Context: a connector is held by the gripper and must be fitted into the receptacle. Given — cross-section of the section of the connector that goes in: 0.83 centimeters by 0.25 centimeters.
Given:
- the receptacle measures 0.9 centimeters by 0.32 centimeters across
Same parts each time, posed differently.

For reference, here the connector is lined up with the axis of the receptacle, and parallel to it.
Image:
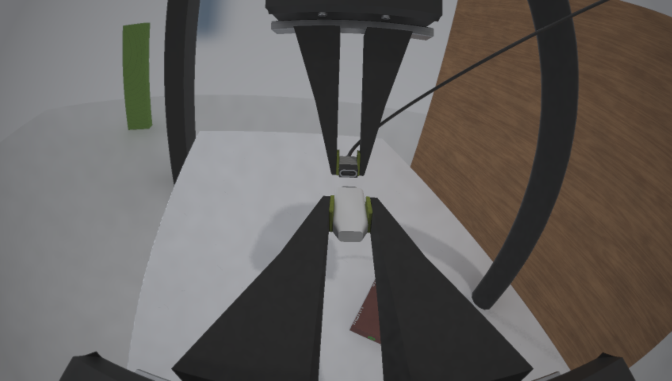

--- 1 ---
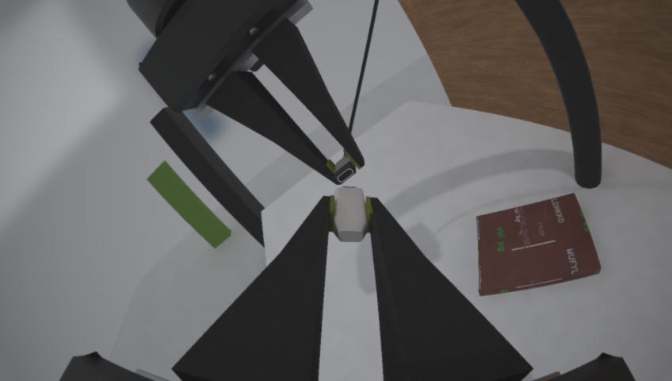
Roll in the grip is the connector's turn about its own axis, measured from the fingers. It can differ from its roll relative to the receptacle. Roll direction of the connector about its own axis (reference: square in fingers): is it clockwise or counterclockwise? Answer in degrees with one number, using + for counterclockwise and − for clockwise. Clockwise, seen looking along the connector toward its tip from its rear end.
0

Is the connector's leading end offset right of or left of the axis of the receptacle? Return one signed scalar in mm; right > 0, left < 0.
1.7

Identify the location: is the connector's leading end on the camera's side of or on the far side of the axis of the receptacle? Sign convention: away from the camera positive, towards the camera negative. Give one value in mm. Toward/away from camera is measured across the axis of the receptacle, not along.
3.6

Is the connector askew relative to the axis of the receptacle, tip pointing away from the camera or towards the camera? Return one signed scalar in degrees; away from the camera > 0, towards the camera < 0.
0

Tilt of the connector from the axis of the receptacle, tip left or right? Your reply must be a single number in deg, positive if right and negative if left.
0
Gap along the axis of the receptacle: 9.1 mm

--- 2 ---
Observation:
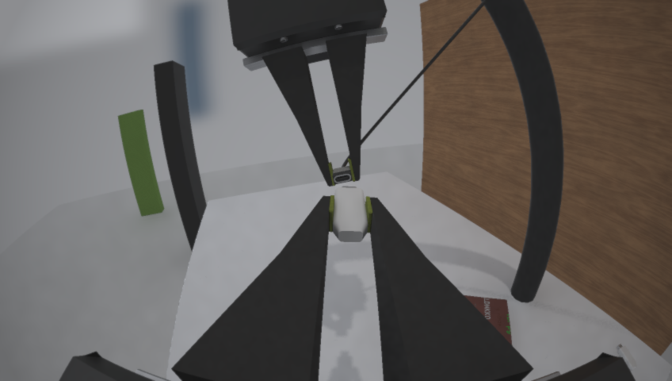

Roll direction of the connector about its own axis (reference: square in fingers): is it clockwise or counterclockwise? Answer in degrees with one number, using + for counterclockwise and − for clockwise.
0

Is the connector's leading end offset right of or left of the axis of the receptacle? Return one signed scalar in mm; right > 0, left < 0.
3.0

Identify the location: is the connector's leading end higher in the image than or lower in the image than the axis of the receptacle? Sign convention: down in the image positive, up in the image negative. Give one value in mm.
0.6

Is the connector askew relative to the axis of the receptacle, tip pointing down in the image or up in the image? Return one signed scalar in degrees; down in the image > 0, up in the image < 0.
-11

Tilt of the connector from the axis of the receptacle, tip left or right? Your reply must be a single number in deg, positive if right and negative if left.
1

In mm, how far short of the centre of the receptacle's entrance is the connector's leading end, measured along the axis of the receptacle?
Hard to tell from nearly end-on: roughly 7 to 25 mm. A look from the side would help.

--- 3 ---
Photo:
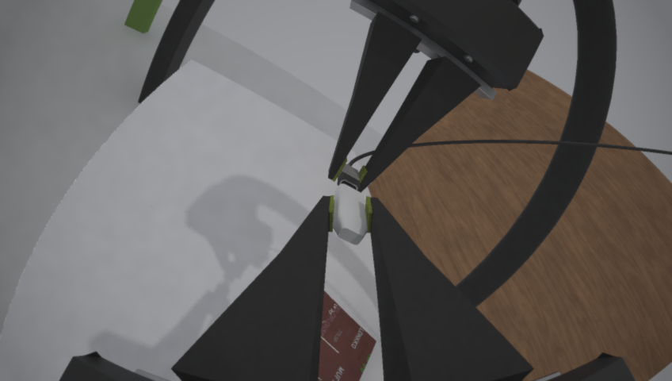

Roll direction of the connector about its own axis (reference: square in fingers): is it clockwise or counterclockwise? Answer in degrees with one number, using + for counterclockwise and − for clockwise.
-28

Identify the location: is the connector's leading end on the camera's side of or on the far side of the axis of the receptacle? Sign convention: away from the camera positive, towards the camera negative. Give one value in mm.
0.2

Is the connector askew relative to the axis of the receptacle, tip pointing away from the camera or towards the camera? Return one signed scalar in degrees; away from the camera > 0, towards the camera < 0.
0

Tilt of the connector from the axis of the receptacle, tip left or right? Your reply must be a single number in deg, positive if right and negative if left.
0
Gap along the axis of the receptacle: 2.4 mm
